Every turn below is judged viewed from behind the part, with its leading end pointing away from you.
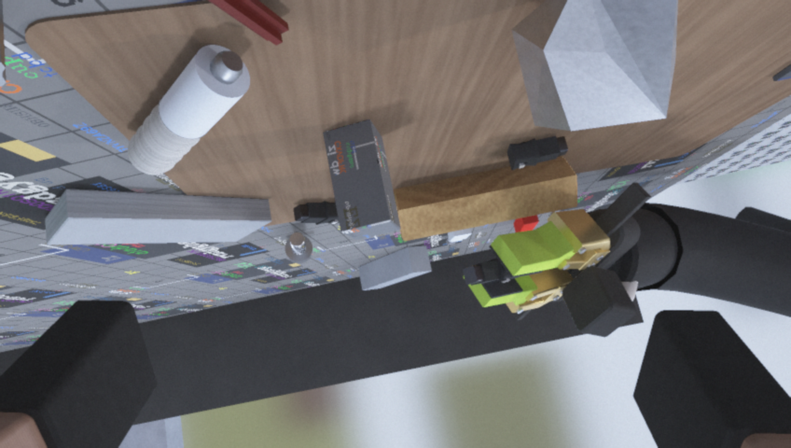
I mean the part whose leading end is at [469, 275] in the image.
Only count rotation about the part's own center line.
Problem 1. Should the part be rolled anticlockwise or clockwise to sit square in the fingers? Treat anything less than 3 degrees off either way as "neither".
Clockwise
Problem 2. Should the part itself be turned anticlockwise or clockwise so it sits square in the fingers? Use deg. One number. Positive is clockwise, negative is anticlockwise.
26
